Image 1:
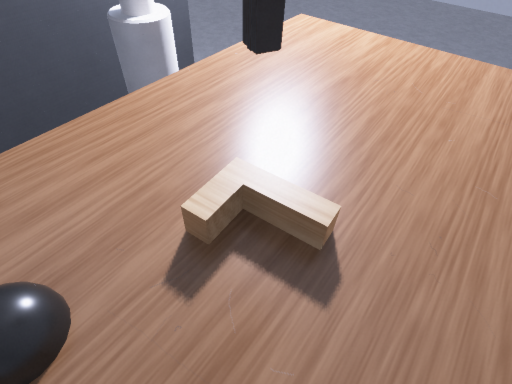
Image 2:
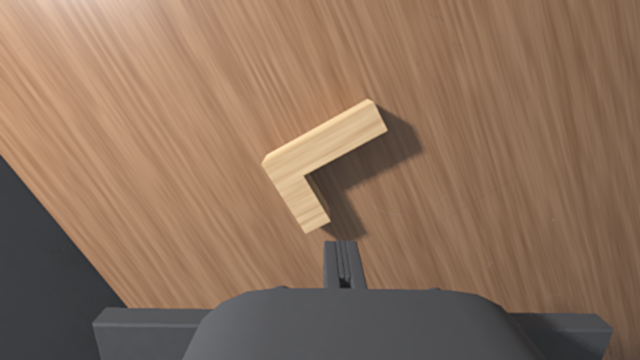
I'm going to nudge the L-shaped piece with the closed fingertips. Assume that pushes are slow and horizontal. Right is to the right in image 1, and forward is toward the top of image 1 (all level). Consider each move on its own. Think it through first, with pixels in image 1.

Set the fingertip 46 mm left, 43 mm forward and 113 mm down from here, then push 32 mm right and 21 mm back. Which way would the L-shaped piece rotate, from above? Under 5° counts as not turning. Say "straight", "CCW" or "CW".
Center of mass: [256, 203]
Path: [194, 173] to [234, 194]
The line of the push goes through the center of mass.
That leaves almost no lever to turn it.
Answer: straight

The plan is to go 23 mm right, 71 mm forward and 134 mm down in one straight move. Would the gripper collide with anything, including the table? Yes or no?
Path of the gripper's tip: [261, 47] to [280, 171]
Height above the table: 123 mm to -12 mm
After 142 mm, a finger hits the table at [274, 168].
Answer: Yes

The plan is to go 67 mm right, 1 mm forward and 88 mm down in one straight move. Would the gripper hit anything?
Path of the gripper's tip: [261, 47] to [361, 193]
Height above the table: 123 mm to 35 mm
Nothing is in the way.
Answer: No.
